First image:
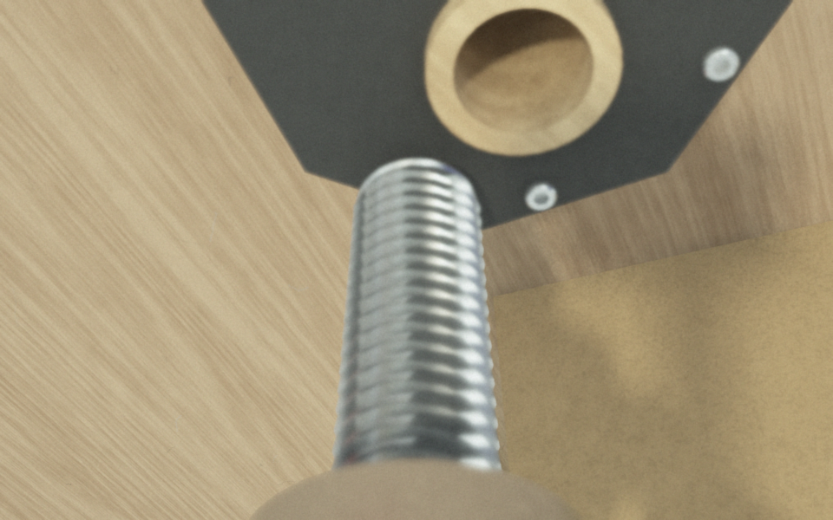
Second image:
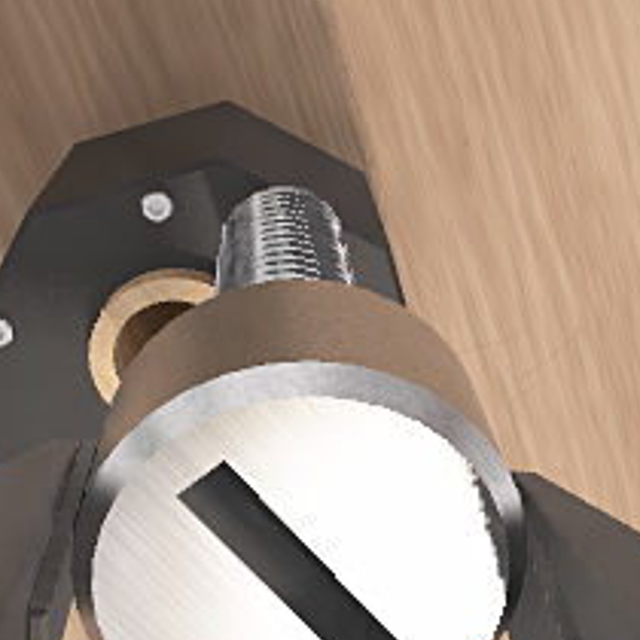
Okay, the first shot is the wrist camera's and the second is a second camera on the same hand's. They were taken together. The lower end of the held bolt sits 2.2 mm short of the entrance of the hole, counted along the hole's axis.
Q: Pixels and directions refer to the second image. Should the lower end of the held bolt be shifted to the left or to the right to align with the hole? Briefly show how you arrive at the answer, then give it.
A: Leading end at (283, 243), hole at (175, 357)
Gap along the axis ≈ 2.2 mm
Pushed straight in, it lands at (282, 238)
Its miss has a component of 97.7 px to the right
Scale that way ≈ 6.18 px/mm
Offset = 97.7 / 6.18 = 15.8 mm
=> left
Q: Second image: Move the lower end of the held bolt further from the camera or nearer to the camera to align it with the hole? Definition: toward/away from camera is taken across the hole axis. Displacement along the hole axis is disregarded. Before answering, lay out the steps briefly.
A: The second image: leading end at (283, 243), hole at (175, 357)
The first image: leading end at (416, 205), hole at (523, 73)
Let g be the gap along the axis, d the offset away from the second image's camera, and s the offset to the right in the second image
s ≈ 15.8 mm
In the second image it looks -20.1 mm out along the axis: 0.44 g + 0.89 d - 0.09 s = -20.1
In the first image it looks 16.8 mm out along the axis: 0.5 g - 0.85 d - 0.18 s = 16.8
Solving: g = 2.0 mm, d = -22.0 mm
=> further
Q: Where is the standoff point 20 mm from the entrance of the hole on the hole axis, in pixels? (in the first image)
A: (537, 152)
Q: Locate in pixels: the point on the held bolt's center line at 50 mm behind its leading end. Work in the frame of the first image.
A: (416, 467)
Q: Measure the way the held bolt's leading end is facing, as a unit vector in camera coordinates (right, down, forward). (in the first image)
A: [0.00, -0.66, 0.75]
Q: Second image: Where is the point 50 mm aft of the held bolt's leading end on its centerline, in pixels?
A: (292, 394)
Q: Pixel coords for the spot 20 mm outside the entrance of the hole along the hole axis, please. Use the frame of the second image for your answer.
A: (164, 418)
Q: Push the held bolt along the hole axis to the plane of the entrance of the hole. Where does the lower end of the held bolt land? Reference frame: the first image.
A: (416, 197)
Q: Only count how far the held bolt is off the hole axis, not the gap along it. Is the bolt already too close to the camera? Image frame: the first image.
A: No
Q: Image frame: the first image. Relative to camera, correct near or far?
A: Near
